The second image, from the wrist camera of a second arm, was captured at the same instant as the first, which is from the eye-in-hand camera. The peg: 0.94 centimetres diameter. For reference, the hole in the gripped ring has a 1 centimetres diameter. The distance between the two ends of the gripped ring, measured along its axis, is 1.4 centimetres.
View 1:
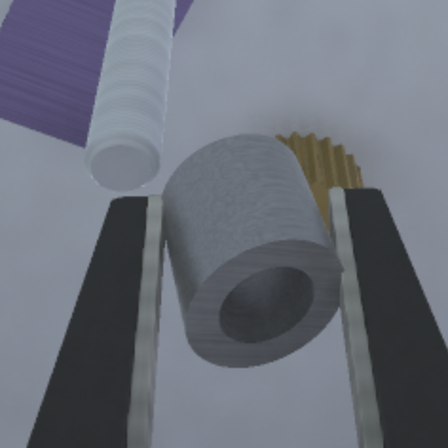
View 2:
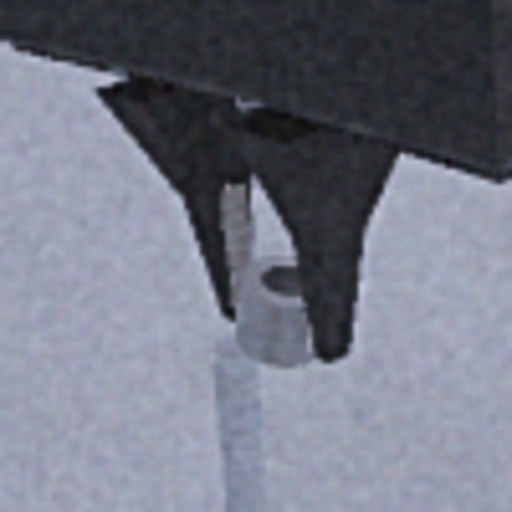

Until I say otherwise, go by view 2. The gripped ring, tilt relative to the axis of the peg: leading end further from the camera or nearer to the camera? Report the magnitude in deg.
Further, 11 degrees
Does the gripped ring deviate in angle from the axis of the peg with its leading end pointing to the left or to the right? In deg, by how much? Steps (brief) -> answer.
Leading end at (280, 341)
10 mm back along its center line: (286, 298)
If it were straight, that would be at (277, 293)
The difference has a component of 8.6 px to the right
At about 5.5 px/mm, that's 8.6 / 5.5 = 1.6 mm
Its back end leans asin(1.6 / 10) = 9° that way, so its leading end points to the left
=> Left, 9 degrees
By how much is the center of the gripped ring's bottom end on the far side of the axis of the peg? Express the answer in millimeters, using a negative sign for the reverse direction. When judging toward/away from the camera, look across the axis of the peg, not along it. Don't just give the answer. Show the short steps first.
View 2: leading end at (280, 341), peg at (233, 342)
View 1: leading end at (231, 191), peg at (121, 168)
Let g be the gap along the axis, d the offset away from view 2's camera, and s the offset to the right in view 2
s ≈ 8.8 mm
In view 2 it looks -0.5 mm out along the axis: 0.9 g + 0.44 d - 0.01 s = -0.5
In view 1 it looks 13.0 mm across the axis (right is positive): -0.88 d + 0.47 s = 13.0
Solving: g = 4.5 mm, d = -10.1 mm
=> -10.1
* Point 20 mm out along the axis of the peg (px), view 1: (96, 337)
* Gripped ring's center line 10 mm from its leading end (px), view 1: (256, 269)
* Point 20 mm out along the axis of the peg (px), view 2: (225, 248)
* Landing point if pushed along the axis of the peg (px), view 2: (281, 361)
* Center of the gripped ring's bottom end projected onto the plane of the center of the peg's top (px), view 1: (231, 161)
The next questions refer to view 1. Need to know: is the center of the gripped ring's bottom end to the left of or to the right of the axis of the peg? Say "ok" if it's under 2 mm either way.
Right
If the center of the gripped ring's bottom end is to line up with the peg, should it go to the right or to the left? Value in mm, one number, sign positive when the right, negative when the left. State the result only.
-13.2
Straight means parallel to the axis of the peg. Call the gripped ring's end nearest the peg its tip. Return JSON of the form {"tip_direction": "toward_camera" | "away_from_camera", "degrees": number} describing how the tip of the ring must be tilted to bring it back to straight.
{"tip_direction": "toward_camera", "degrees": 2}
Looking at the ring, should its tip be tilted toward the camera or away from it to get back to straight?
toward
